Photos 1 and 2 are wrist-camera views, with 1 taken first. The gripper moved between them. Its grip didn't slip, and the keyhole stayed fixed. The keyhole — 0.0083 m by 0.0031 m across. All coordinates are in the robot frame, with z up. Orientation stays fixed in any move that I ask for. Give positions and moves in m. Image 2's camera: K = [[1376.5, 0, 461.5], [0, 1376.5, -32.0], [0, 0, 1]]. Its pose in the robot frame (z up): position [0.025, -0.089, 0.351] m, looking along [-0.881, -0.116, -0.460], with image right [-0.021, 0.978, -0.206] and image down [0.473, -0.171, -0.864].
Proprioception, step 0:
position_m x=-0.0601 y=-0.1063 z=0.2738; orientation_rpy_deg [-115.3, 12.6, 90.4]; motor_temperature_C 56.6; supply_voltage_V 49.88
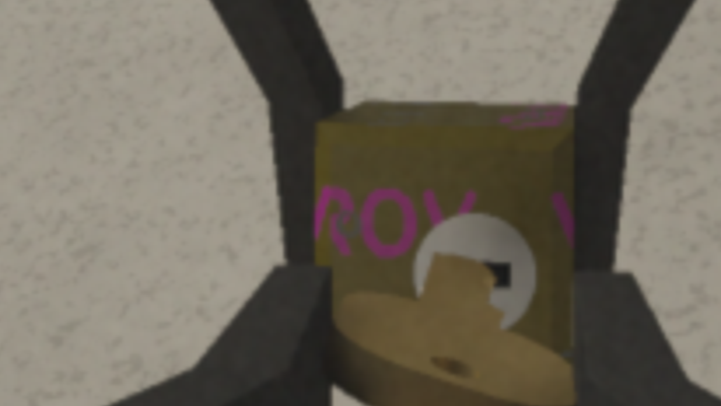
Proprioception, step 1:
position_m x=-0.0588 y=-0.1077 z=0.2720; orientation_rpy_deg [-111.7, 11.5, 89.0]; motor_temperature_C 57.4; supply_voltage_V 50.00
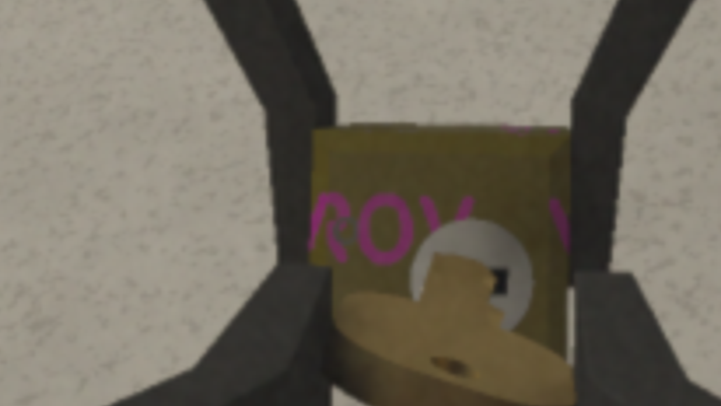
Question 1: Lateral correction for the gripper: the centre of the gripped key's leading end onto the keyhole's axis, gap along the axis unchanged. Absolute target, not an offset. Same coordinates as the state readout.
x=-0.0574 y=-0.1083 z=0.2700
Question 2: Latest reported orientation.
[-111.7, 11.5, 89.0]
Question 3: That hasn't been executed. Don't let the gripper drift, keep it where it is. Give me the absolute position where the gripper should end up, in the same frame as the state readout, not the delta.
x=-0.0588 y=-0.1077 z=0.2720
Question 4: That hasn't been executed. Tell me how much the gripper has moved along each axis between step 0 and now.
x=0.0013 y=-0.0014 z=-0.0018
